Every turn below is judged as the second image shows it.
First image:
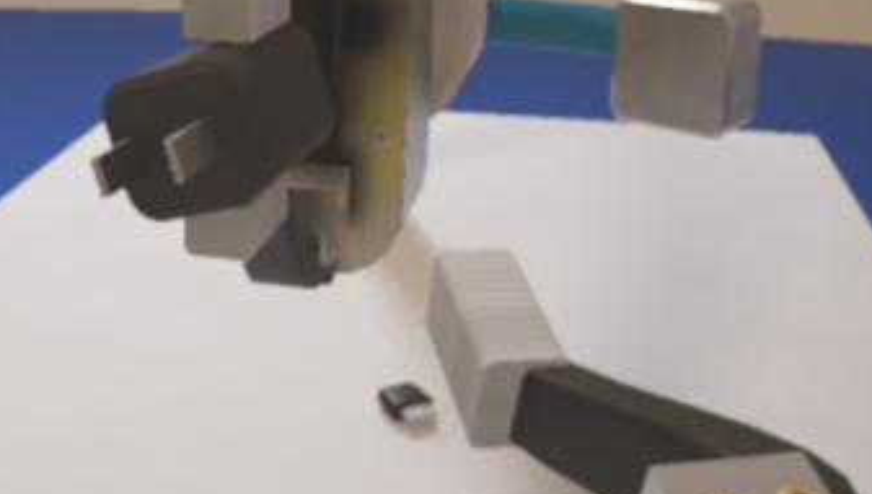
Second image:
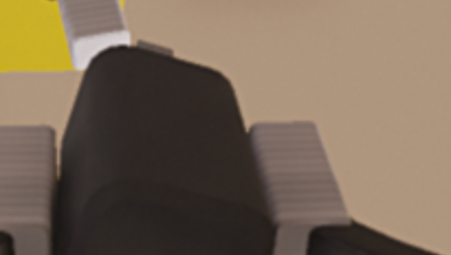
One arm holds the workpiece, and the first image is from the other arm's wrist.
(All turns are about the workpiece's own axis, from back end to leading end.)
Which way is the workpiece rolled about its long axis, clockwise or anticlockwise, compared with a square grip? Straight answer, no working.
Clockwise
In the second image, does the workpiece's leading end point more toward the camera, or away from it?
Away
